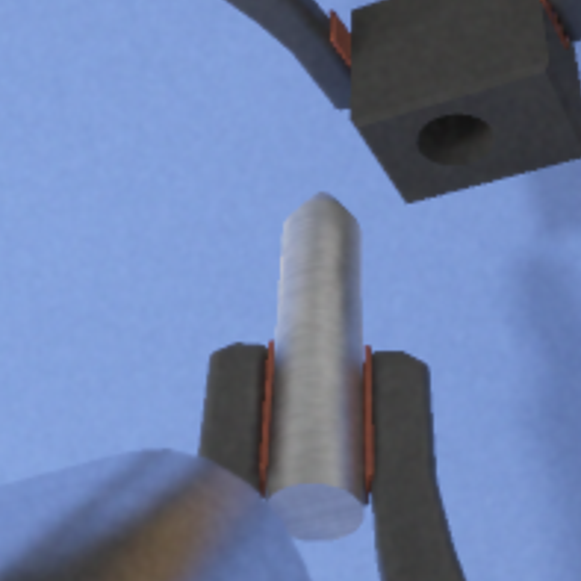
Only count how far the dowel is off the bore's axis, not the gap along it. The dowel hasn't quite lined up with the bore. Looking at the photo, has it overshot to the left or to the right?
It has overshot to the left.
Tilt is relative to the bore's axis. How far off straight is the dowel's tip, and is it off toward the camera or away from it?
10°, away from the camera
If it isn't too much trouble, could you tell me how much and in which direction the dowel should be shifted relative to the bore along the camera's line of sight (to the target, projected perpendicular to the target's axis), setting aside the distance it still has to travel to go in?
4 mm toward the camera
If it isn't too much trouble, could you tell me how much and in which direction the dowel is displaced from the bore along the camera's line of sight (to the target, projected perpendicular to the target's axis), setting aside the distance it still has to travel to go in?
4 mm away from the camera
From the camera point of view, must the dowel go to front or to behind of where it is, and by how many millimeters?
To front, 4 mm
